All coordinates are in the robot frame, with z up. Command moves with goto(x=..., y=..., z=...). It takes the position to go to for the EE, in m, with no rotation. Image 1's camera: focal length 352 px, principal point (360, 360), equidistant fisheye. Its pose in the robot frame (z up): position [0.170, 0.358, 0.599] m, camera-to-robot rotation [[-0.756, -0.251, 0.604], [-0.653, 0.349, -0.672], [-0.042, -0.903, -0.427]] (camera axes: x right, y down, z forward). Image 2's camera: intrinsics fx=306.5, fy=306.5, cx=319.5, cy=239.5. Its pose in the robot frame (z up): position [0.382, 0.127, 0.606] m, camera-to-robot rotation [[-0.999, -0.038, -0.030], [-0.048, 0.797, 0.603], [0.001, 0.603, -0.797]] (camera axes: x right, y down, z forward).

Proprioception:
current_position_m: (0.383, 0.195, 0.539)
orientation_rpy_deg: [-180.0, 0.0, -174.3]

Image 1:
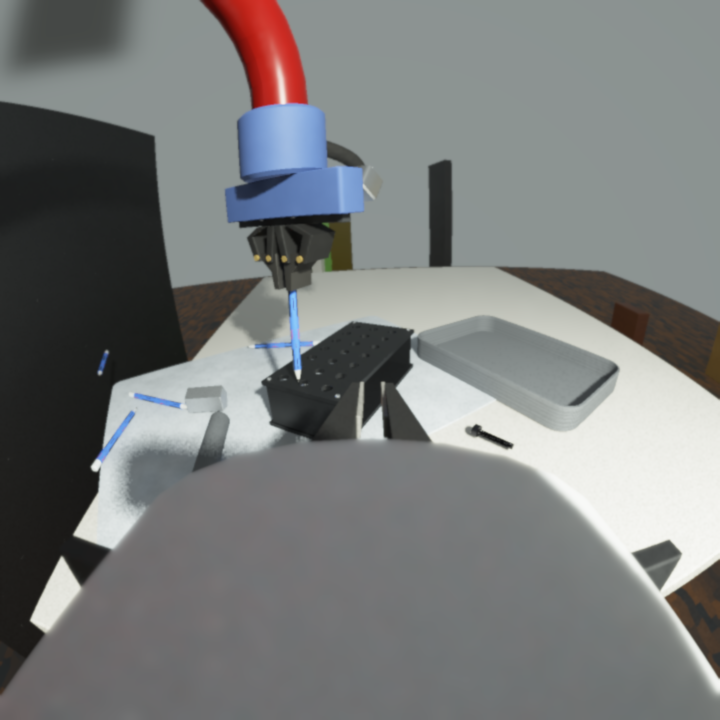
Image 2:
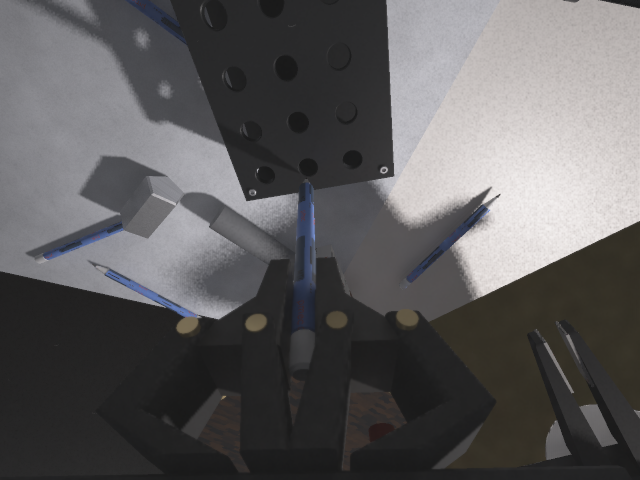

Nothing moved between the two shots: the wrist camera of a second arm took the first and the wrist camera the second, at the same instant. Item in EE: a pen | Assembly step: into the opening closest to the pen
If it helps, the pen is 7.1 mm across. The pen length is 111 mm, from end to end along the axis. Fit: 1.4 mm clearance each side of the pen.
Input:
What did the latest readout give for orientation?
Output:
[-180.0, 0.0, -174.3]
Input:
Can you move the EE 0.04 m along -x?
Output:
goto(x=0.343, y=0.195, z=0.539)
